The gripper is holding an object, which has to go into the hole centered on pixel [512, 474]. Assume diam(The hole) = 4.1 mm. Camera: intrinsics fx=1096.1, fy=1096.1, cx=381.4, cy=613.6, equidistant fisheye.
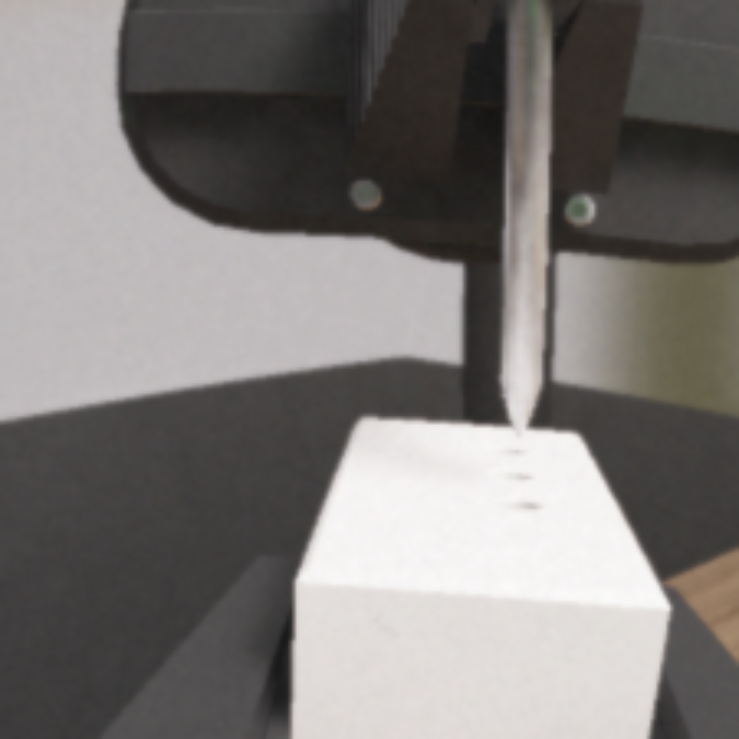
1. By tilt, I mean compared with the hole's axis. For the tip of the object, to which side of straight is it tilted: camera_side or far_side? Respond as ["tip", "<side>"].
["tip", "far_side"]
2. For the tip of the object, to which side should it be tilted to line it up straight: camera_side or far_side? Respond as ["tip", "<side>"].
["tip", "camera_side"]
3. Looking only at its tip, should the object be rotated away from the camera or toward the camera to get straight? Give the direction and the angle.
Toward the camera, 12°
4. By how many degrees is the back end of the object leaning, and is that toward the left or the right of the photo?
3°, toward the left.
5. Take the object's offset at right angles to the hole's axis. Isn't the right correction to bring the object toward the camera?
No
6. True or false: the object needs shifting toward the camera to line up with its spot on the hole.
False
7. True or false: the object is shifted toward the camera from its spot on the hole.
True
